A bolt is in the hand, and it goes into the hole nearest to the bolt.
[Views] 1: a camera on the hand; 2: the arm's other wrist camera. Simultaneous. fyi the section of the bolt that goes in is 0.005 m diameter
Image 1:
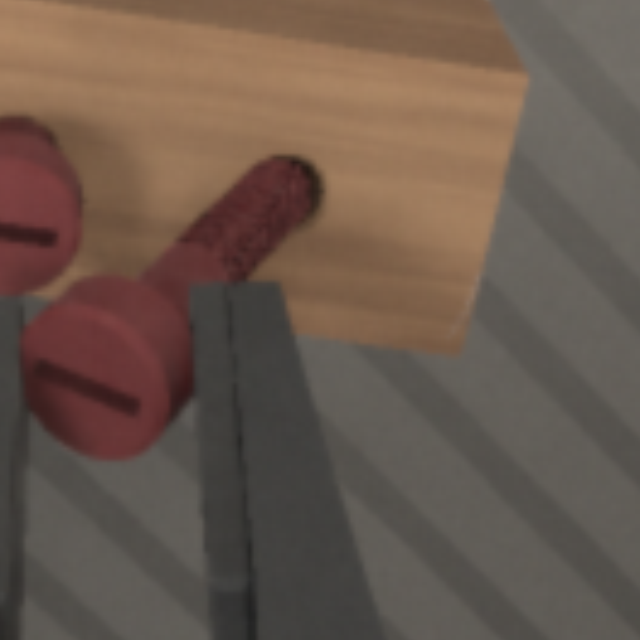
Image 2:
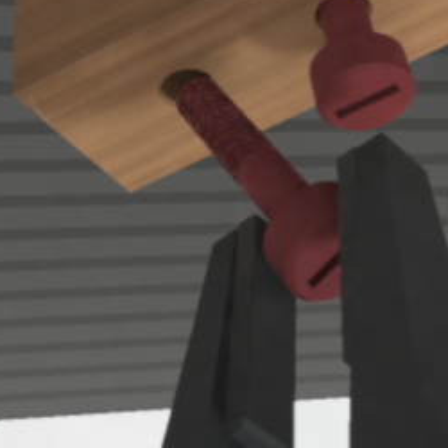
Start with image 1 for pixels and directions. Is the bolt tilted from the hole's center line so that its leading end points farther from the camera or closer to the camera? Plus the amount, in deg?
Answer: Farther, 5 deg

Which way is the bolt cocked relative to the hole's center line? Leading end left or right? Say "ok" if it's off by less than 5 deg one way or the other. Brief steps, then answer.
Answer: Leading end at (278, 191)
20 mm back along its center line: (150, 321)
If it were straight, that would be at (303, 340)
The difference has a component of 148.3 px left
At about 17.27 px/mm, that's 148.3 / 17.27 = 8.6 mm
Its back end leans asin(8.6 / 20) = 25° that way, so its leading end points right
Answer: Right

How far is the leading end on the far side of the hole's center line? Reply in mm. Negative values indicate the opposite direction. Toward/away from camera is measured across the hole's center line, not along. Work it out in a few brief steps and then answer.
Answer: Image 1: leading end at (278, 191), hole at (285, 194)
Image 2: leading end at (197, 97), hole at (186, 88)
Let g be the gap along the axis, d the offset away from image 1's camera, and s the offset to the right in image 1
s ≈ -0.4 mm
In image 1 it looks -0.3 mm out along the axis: 0.43 g + 0.9 d = -0.3
In image 2 it looks 1.1 mm out along the axis: 0.76 g - 0.44 d + 0.47 s = 1.1
Solving: g = 1.2 mm, d = -0.9 mm
Answer: -0.9
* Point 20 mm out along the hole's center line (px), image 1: (311, 342)
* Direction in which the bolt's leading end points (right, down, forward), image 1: [0.43, -0.27, 0.86]
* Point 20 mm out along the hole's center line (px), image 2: (205, 255)
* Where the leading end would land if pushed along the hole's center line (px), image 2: (196, 89)
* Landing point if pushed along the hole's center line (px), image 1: (277, 184)

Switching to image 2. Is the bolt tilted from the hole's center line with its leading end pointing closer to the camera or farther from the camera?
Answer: Farther

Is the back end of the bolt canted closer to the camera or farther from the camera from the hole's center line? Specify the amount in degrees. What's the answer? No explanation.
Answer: Closer, 16 deg
